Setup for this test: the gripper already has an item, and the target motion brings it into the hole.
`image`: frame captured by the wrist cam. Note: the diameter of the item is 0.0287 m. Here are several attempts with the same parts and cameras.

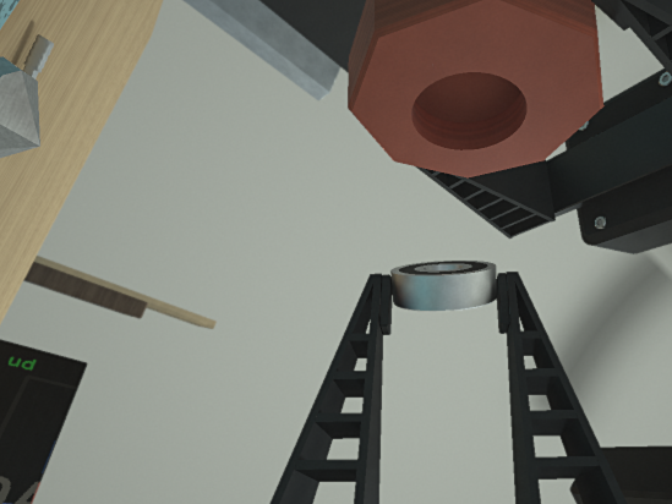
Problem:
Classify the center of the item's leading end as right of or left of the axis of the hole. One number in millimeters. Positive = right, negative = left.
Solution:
-8.1
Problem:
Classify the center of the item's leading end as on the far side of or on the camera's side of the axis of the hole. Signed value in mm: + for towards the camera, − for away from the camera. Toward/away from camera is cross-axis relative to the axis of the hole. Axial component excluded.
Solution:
-16.8

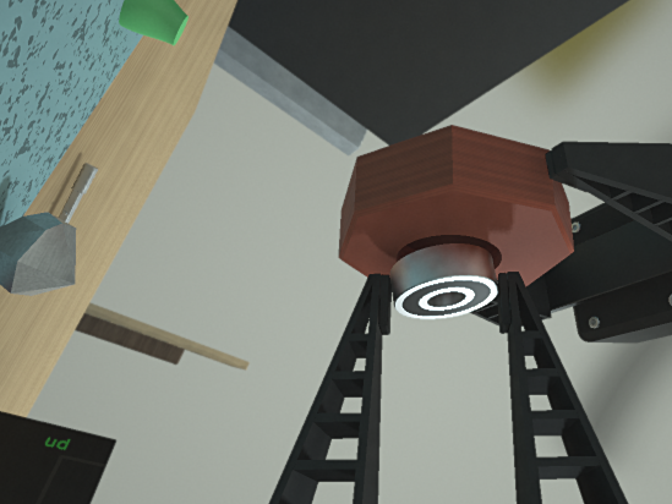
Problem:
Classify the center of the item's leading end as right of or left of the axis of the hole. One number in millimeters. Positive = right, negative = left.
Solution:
-2.1
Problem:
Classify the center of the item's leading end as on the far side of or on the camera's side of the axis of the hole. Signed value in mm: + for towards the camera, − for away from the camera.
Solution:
-0.7

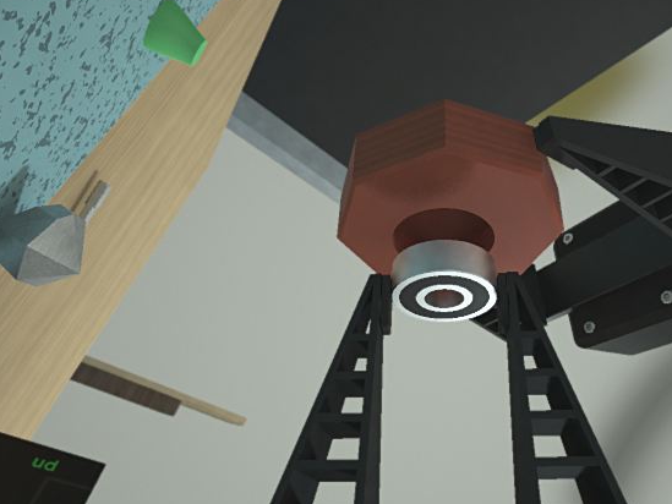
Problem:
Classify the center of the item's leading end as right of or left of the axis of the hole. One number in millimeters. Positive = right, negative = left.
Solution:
0.0
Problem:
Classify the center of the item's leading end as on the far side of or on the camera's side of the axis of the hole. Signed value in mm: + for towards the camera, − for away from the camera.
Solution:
0.0

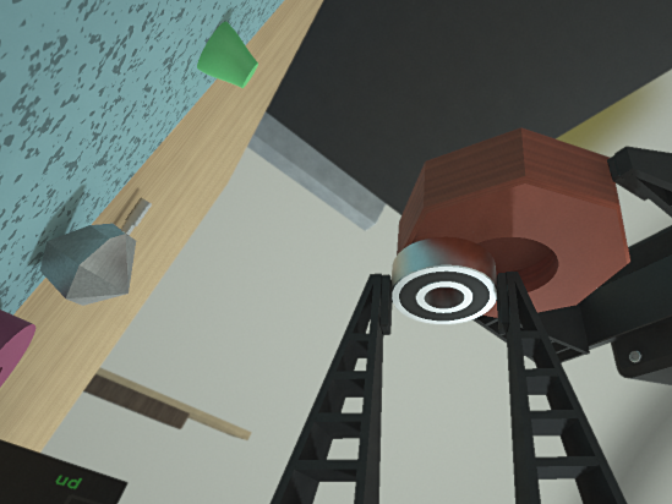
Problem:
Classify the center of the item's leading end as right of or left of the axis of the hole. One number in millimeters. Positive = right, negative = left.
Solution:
-17.0
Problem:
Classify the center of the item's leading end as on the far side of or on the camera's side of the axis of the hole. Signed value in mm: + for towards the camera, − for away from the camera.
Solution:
+1.6

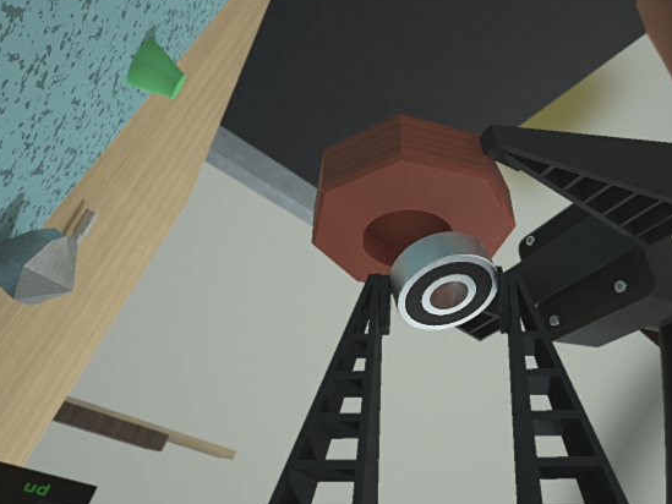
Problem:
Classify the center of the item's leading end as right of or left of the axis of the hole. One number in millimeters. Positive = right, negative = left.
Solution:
+8.5
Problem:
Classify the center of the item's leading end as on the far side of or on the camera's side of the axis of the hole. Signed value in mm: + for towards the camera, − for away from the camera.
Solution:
+10.5
